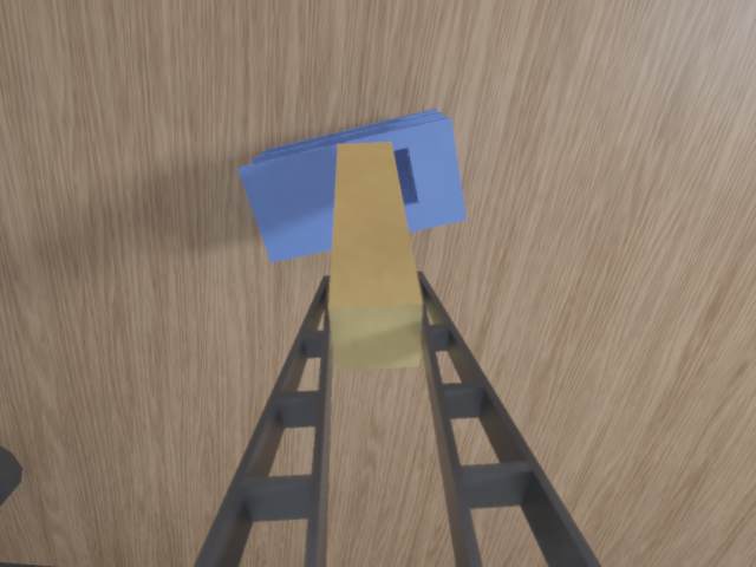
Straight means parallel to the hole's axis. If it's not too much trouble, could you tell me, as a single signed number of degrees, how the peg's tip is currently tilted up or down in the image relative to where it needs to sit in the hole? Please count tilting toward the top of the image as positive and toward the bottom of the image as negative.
+13°
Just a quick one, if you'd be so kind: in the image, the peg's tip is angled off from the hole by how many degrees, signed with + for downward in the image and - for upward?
-13°
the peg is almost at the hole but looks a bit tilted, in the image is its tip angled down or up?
its tip is angled up.
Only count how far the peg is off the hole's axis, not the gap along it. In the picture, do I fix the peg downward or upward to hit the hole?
Fix it downward in the picture.
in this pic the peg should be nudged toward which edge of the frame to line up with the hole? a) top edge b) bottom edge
b
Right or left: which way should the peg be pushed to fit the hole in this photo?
It should be pushed to the right.
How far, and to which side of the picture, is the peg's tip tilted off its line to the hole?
2° to the left
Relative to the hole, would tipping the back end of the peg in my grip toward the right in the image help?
No
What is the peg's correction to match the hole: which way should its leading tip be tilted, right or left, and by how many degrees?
Right, 2 degrees
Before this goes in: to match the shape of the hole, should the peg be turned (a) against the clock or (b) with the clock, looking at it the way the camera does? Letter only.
a
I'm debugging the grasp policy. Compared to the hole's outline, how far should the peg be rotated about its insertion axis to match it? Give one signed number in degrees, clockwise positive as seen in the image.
-11°
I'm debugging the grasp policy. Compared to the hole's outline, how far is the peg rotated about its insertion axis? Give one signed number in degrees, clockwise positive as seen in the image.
11°
